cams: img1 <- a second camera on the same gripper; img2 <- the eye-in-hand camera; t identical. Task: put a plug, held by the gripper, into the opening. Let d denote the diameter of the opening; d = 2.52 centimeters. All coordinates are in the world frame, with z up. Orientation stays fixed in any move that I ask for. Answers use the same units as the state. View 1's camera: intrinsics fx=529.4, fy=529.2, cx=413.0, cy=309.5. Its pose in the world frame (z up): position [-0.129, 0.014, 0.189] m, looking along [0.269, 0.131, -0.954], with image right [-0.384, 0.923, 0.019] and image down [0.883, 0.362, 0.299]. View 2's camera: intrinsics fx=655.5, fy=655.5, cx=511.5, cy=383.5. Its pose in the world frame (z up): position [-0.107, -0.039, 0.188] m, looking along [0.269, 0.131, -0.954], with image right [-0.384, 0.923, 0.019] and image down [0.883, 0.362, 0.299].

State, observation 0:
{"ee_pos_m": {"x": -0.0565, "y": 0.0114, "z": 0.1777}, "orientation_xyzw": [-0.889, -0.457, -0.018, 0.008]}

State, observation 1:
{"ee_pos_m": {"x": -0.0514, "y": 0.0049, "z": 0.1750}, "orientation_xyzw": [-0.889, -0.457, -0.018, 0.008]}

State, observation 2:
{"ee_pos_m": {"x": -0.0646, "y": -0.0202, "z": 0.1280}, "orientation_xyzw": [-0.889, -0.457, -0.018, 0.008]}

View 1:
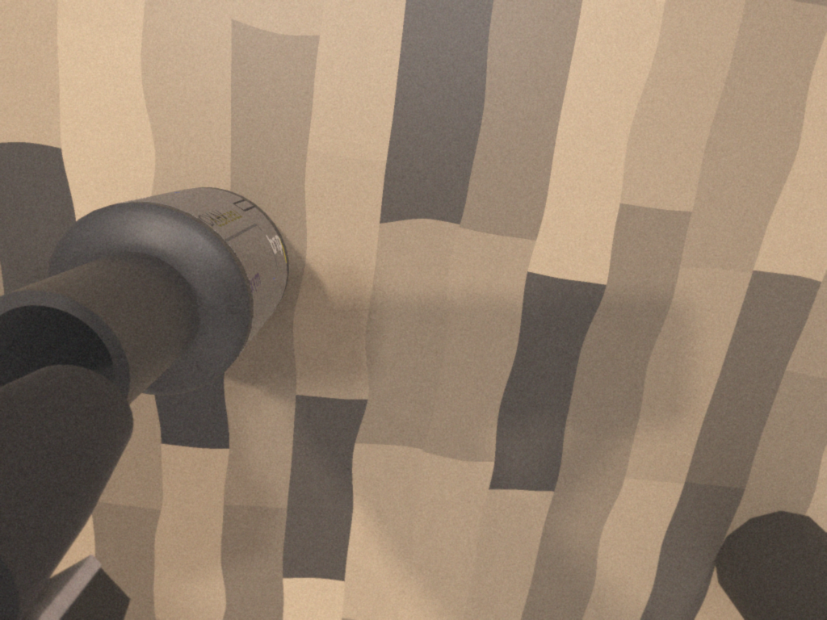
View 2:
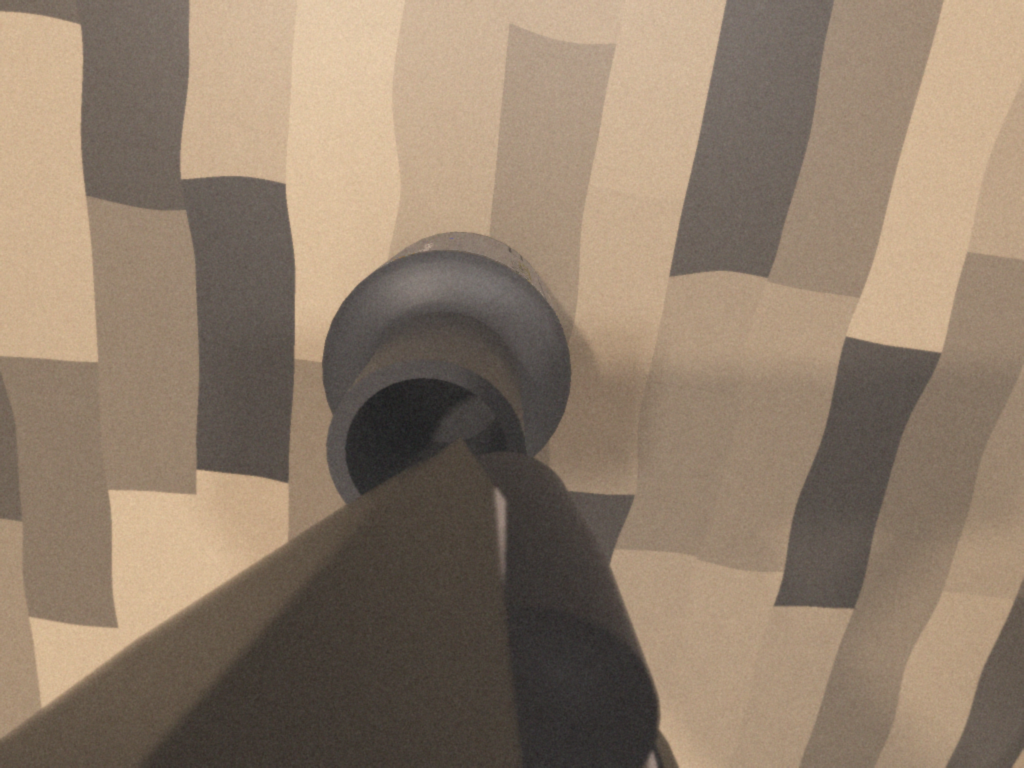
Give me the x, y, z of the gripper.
{"x": -0.0646, "y": -0.0202, "z": 0.1280}
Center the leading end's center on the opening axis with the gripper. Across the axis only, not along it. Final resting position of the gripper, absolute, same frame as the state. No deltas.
{"x": -0.0636, "y": -0.0324, "z": 0.1280}
